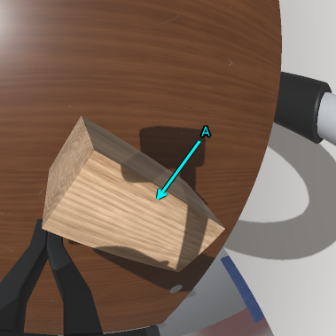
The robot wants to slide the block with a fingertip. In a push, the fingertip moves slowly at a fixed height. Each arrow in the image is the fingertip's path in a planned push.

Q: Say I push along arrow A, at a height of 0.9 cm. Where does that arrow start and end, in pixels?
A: From (199, 141) to (158, 197)

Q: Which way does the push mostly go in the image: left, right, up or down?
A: down

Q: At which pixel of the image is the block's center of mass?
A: (137, 199)

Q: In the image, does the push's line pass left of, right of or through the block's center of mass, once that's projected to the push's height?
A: Right of it

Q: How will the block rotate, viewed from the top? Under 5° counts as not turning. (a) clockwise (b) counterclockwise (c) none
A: a
